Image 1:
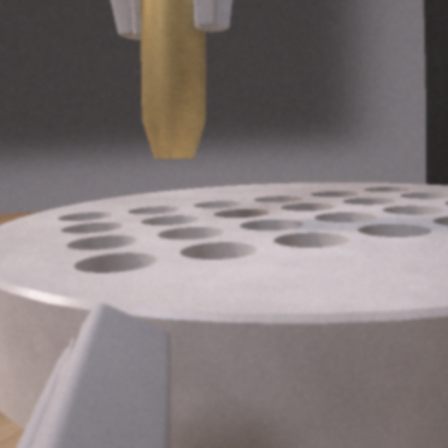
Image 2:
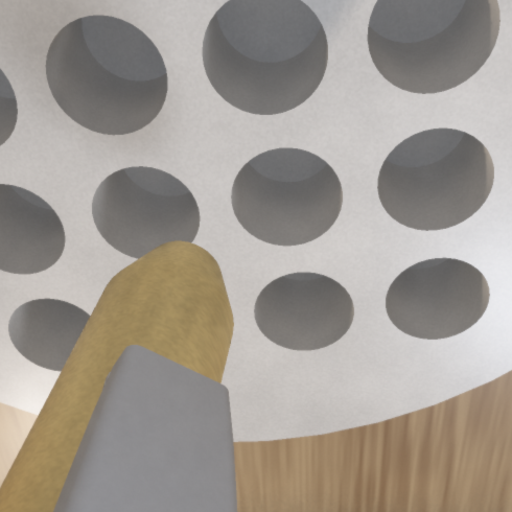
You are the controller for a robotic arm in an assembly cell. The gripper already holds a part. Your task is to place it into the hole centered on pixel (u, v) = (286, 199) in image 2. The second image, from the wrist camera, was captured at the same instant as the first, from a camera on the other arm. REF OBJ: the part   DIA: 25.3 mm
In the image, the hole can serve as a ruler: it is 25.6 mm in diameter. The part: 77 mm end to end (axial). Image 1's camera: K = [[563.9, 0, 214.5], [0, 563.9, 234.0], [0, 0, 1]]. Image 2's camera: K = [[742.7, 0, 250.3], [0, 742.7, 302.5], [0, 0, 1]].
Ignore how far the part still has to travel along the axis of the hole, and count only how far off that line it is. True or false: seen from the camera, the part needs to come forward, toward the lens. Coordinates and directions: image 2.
True
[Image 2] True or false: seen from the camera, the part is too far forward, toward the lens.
False
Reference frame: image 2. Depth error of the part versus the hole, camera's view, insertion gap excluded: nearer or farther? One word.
farther
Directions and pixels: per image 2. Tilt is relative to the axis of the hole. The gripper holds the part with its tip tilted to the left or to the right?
The tip is tilted to the right.
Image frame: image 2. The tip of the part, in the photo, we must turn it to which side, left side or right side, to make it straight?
left
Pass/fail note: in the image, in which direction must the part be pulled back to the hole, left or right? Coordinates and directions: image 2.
Right
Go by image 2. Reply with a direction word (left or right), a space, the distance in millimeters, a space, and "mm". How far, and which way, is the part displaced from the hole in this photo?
left 20.1 mm
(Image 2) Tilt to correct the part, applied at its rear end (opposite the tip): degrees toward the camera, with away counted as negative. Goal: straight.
-3°
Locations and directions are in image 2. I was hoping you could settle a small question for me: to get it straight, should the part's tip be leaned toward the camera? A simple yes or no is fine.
Yes
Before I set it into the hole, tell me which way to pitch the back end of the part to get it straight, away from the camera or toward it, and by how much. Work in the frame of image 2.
Away from the camera by 3°
